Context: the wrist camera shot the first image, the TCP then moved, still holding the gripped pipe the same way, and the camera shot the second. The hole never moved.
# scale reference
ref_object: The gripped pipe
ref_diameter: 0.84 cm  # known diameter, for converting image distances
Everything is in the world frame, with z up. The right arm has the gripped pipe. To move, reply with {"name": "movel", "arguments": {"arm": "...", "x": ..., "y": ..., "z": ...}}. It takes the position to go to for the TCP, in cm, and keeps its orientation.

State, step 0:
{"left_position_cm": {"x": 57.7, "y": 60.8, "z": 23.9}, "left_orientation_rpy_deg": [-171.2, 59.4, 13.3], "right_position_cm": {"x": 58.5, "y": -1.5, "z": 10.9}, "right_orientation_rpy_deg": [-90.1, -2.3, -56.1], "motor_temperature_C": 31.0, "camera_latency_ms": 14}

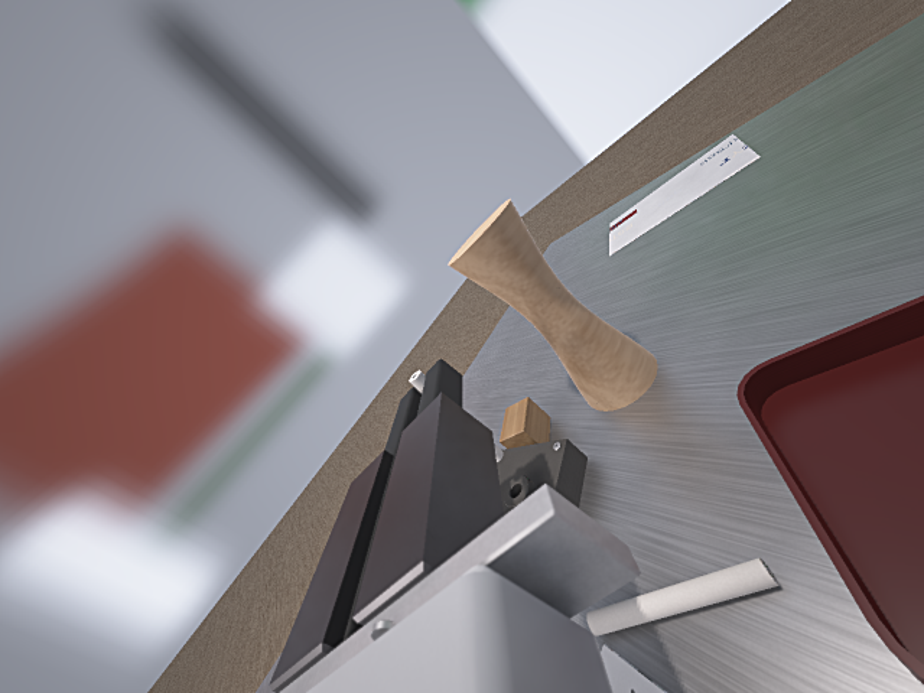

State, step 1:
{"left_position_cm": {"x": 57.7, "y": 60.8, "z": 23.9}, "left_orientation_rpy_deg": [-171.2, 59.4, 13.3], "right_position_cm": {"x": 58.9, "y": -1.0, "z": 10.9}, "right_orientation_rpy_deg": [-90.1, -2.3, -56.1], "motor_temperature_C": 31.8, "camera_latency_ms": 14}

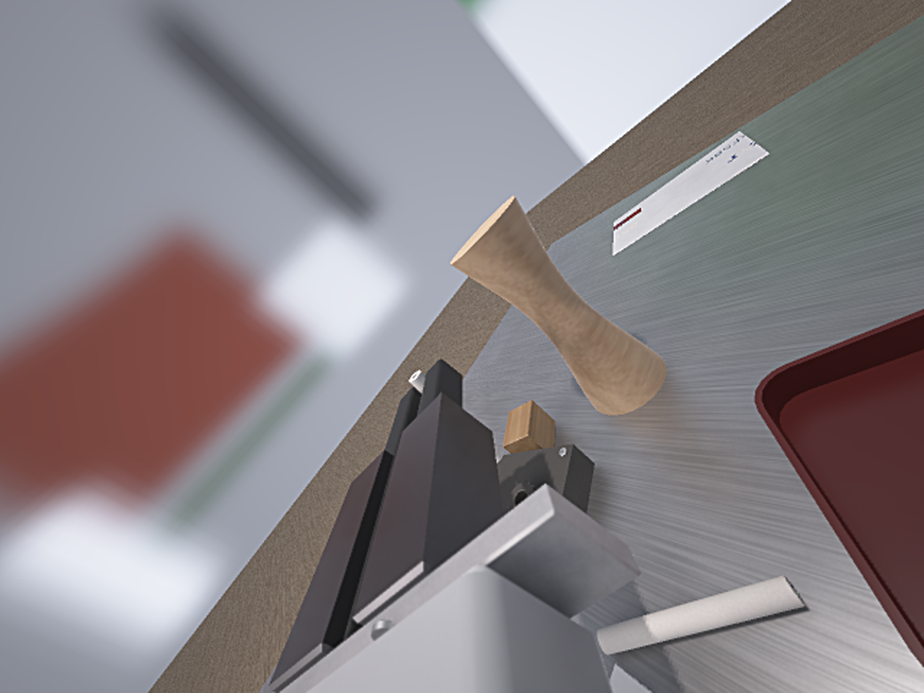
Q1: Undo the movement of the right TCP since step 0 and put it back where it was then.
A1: {"name": "movel", "arguments": {"arm": "right", "x": 58.5, "y": -1.5, "z": 10.9}}
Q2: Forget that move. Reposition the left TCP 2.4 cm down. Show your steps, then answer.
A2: Now at {"x": 57.7, "y": 60.8, "z": 23.9}
Move by {"x": 0.0, "y": 0.0, "z": -2.4}
x: 57.7 + 0.0 = 57.7
y: 60.8 + 0.0 = 60.8
z: 23.9 - 2.4 = 21.5
So: {"name": "movel", "arguments": {"arm": "left", "x": 57.7, "y": 60.8, "z": 21.5}}
